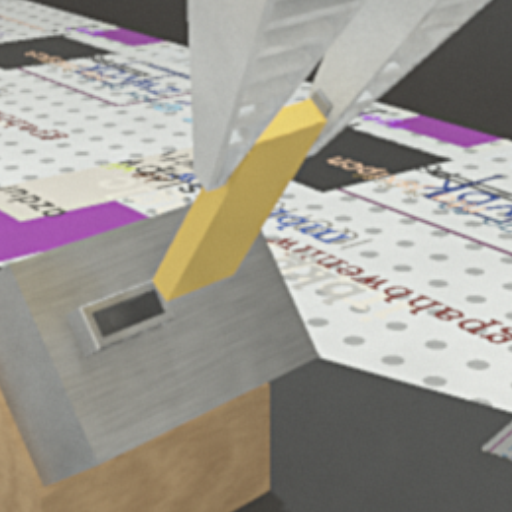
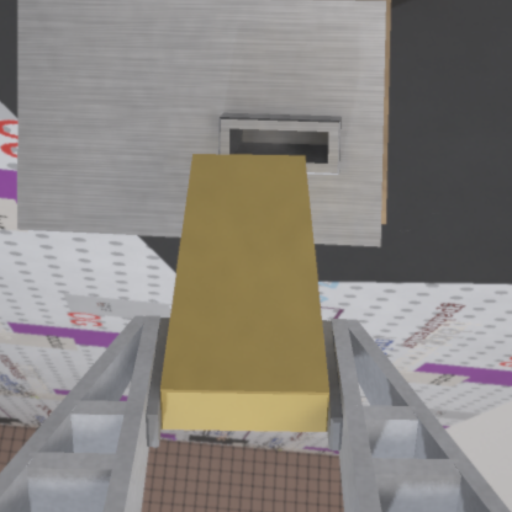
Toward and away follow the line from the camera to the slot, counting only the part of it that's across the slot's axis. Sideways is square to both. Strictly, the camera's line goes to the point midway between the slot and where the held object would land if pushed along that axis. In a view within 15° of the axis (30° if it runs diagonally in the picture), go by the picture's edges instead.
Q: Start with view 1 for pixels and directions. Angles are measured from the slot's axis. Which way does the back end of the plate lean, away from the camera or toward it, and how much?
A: Toward the camera, 4 degrees.

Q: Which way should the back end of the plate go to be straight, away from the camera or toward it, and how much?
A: Away from the camera, 4 degrees.

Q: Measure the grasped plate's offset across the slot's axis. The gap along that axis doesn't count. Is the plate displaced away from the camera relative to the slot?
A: Yes

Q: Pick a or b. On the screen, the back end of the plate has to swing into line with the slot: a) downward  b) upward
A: a
